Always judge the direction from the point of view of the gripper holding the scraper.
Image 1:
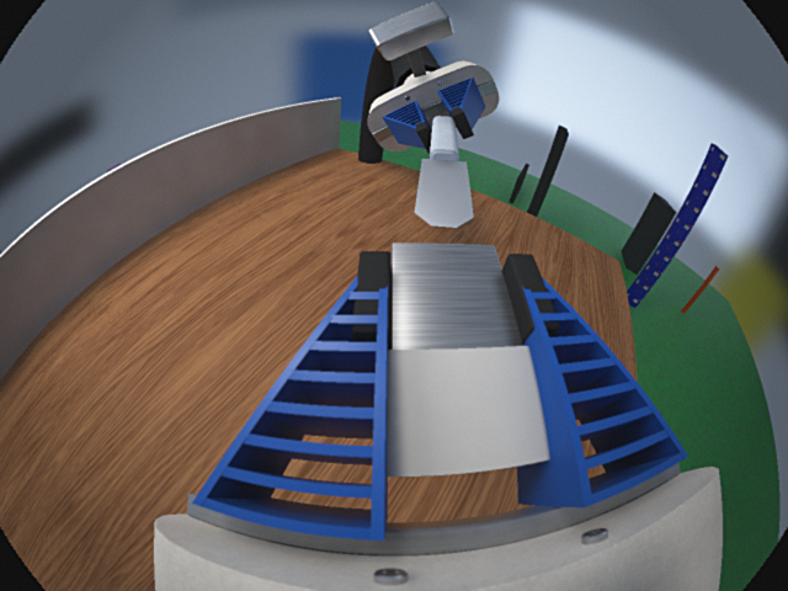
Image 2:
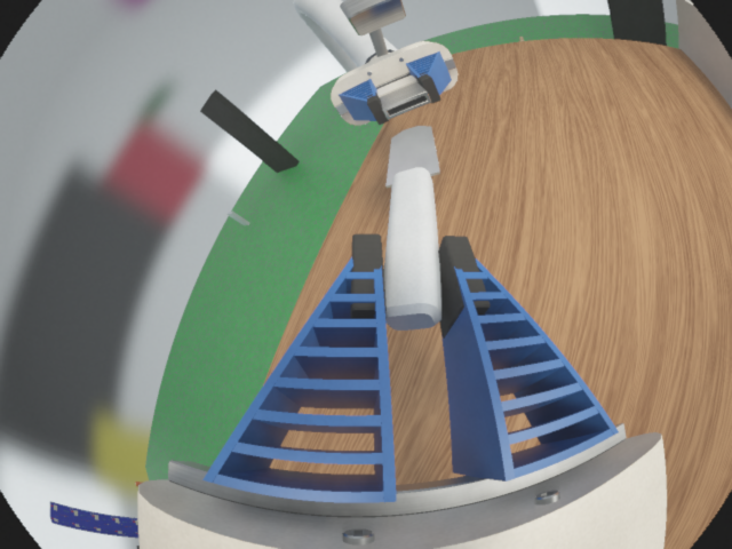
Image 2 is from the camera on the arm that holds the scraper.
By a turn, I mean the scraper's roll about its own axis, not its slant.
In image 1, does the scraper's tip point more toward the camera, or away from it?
Toward

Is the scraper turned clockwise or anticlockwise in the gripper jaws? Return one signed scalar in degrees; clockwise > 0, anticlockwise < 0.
-27

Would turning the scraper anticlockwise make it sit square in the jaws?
No
